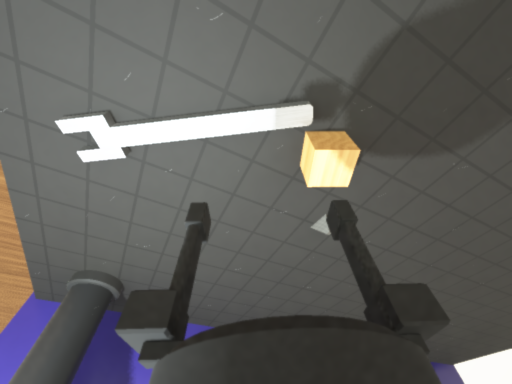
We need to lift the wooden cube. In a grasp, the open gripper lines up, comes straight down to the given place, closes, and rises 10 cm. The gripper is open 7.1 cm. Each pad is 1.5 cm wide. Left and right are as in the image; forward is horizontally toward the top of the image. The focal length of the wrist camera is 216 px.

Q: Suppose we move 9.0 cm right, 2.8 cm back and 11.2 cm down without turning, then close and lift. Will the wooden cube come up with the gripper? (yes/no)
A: no
